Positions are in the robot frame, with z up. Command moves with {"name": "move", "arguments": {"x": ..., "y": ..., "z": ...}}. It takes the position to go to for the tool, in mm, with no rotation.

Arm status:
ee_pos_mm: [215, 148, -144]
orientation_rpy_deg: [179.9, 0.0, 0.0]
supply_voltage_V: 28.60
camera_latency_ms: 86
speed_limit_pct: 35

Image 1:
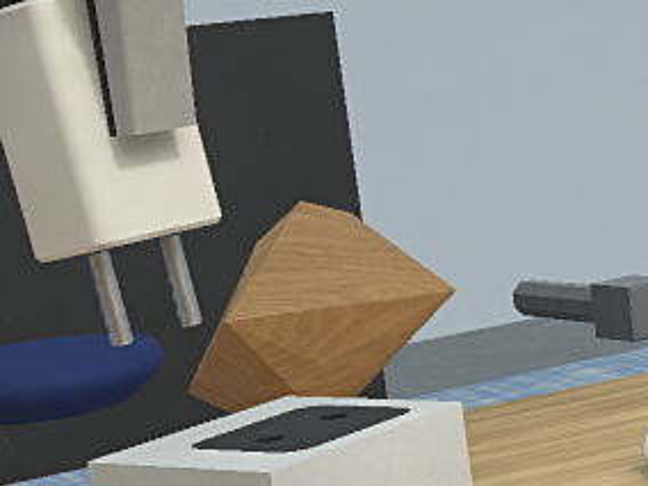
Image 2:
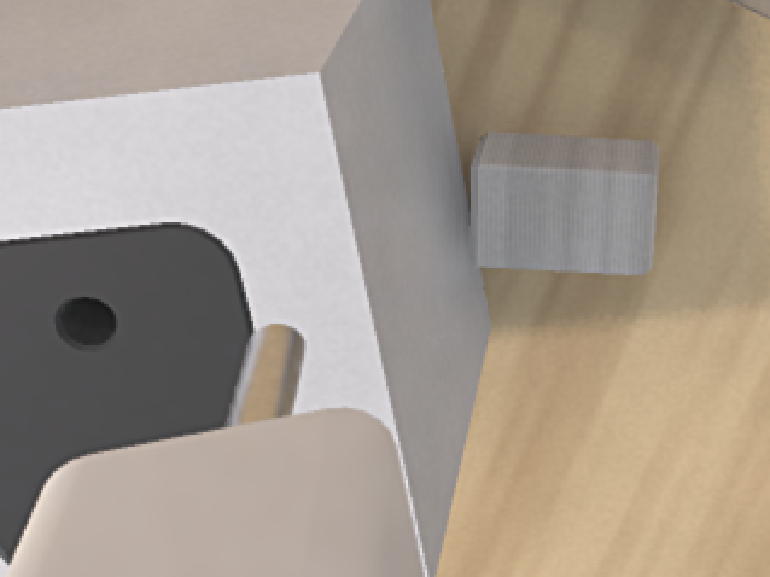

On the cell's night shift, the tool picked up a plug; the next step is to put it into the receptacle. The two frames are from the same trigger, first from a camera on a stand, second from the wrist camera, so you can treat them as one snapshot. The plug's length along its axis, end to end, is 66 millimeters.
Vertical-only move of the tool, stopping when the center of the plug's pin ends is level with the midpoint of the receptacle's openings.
{"name": "move", "arguments": {"x": 215, "y": 148, "z": -164}}
